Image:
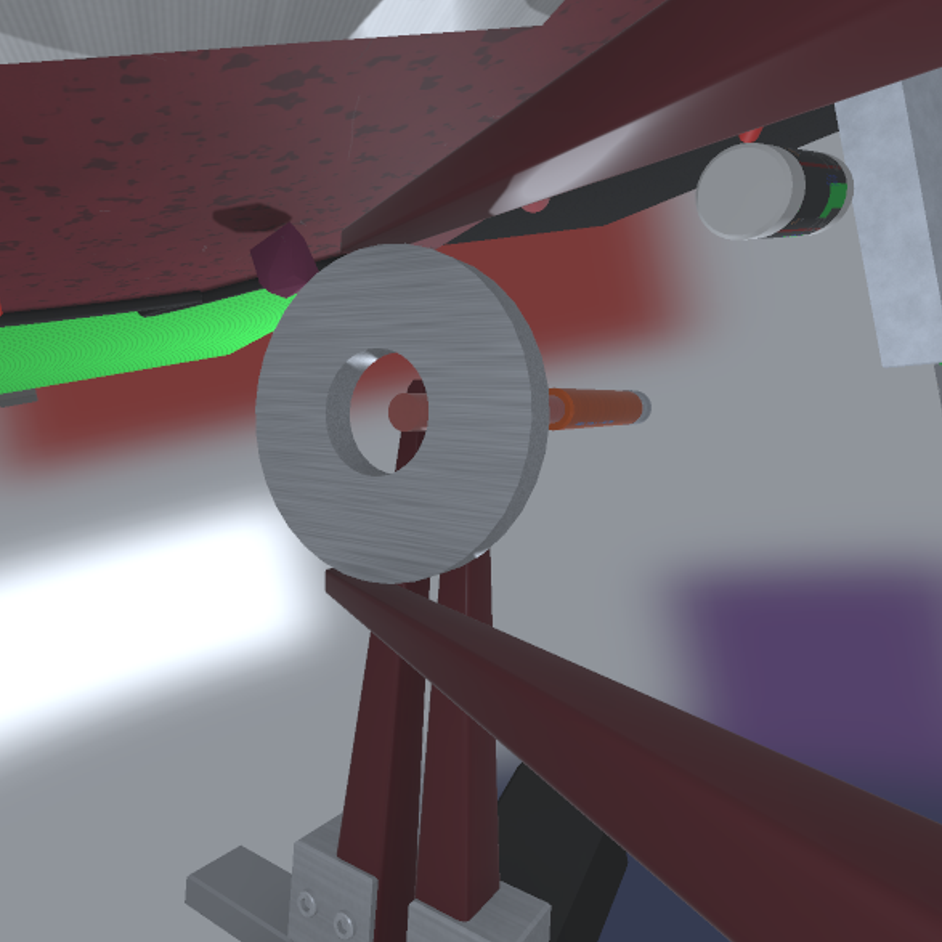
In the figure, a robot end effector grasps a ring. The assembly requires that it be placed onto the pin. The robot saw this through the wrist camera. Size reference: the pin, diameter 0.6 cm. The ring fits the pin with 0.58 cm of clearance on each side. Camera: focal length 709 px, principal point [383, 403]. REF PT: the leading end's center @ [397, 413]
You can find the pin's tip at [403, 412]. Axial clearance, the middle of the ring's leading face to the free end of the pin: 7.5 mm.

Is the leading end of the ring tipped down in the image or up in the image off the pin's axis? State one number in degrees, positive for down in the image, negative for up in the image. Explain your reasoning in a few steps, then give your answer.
Leading end at [397, 413]
10 mm back along its center line: [354, 411]
If it were straight, that would be at [354, 414]
The difference has a component of 2.9 px up in the image
At about 7.57 px/mm, that's 2.9 / 7.57 = 0.4 mm
Its back end leans asin(0.4 / 10) = 2° that way, so its leading end points down in the image
=> 2
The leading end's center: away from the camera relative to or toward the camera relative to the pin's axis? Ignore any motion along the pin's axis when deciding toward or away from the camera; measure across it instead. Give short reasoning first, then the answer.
Leading end at [397, 413], pin at [403, 412]
Gap along the axis ≈ 7.5 mm
Pushed straight on, it lands at [425, 412]
Its miss has a component of 21.9 px toward the camera
Scale that way ≈ 5.43 px/mm
Offset = 21.9 / 5.43 = 4.0 mm
=> Toward
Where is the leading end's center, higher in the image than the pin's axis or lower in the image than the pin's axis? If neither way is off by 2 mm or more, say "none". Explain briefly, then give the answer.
Leading end at [397, 413], pin at [403, 412]
Gap along the axis ≈ 7.5 mm
Pushed straight on, it lands at [425, 412]
Its miss has a component of 0.7 px down in the image
Scale that way ≈ 6.5 px/mm
Offset = 0.7 / 6.5 = 0.1 mm
=> none
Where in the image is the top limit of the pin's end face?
[403, 393]
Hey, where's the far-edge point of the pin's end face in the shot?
[388, 412]
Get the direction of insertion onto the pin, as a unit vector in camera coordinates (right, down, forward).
[0.59, 0.00, 0.81]
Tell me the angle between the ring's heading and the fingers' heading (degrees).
65°
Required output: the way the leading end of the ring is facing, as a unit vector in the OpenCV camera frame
[0.59, 0.04, 0.81]
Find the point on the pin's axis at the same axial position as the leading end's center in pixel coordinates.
[375, 413]
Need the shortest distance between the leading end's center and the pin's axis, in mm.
4.0 mm
